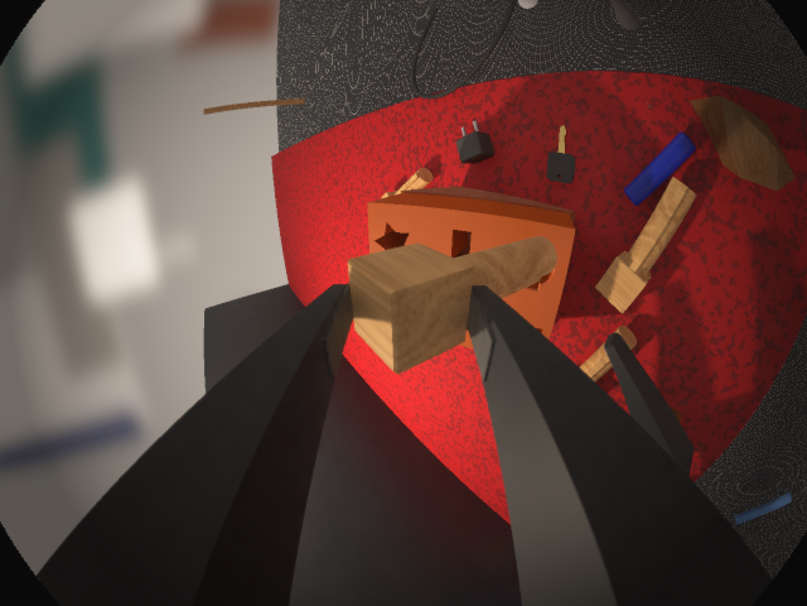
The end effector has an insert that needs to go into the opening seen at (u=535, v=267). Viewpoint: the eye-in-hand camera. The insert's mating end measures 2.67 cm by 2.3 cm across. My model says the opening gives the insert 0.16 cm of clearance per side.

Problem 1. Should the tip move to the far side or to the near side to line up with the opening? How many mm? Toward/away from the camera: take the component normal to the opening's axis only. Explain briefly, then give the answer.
Tip at (540, 255), opening at (535, 267)
Gap along the axis ≈ 35.7 mm
Pushed straight in, it lands at (541, 240)
Its miss has a component of 27.7 px to the near side
Scale that way ≈ 1.34 px/mm
Offset = 27.7 / 1.34 = 20.7 mm
Final answer: 20.7 mm to the far side
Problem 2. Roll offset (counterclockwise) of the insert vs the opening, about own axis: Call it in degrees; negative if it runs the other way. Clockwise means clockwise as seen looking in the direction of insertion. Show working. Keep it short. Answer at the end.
Across its tip, its midline runs from (536, 276) to (543, 233)
Matched to the opening, that would run from (536, 276) to (543, 233)
So it's rolled about 0°
Final answer: 0
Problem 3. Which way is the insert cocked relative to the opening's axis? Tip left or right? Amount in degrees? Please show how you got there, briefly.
Tip at (540, 255)
50 mm back along its center line: (486, 274)
If it were straight, that would be at (537, 289)
The difference has a component of 53.2 px left
At about 2.17 px/mm, that's 53.2 / 2.17 = 24.5 mm
Its rear end leans asin(24.5 / 50) = 29° that way, so its tip points right
Final answer: 29° right
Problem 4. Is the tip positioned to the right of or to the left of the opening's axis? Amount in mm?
2.1 mm right
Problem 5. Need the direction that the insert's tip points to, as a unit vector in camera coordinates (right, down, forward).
[0.82, -0.27, 0.50]
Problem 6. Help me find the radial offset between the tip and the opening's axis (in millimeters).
20.8
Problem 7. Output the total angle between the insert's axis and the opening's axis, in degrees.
29
